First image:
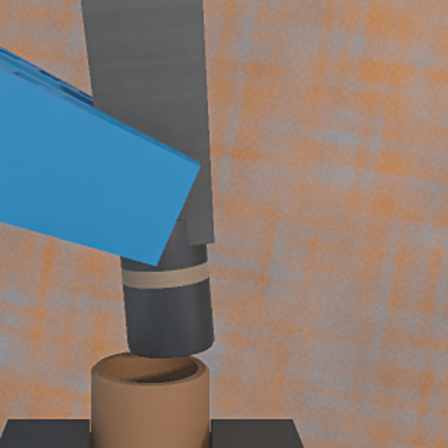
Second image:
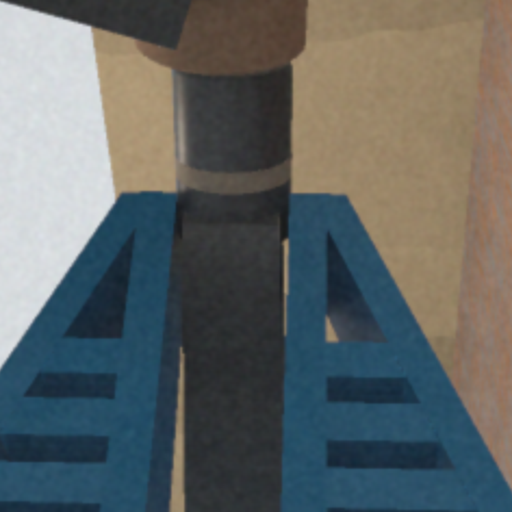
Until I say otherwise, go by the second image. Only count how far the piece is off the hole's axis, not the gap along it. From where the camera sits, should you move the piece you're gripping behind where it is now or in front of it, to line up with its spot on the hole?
In front
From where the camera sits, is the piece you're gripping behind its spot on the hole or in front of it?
Behind
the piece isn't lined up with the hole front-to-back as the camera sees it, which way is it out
back, away from the camera
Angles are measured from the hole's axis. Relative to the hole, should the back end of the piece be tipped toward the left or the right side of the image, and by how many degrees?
Toward the left side, 2 degrees
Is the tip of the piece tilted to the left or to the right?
The tip is tilted to the left.
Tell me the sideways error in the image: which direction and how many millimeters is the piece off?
Right, 1.0 mm
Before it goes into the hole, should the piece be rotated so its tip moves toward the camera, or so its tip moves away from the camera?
It should be rotated so its tip moves toward the camera.
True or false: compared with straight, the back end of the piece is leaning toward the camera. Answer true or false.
true
